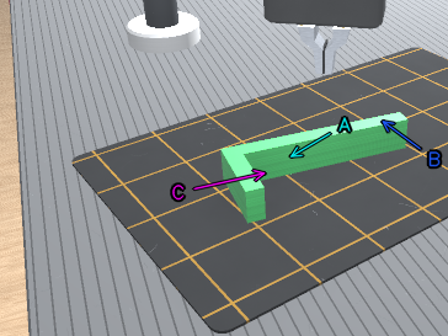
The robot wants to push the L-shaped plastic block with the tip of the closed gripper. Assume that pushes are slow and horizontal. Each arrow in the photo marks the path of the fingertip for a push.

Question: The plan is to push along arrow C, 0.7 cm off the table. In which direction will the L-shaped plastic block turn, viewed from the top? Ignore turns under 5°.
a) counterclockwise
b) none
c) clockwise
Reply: b
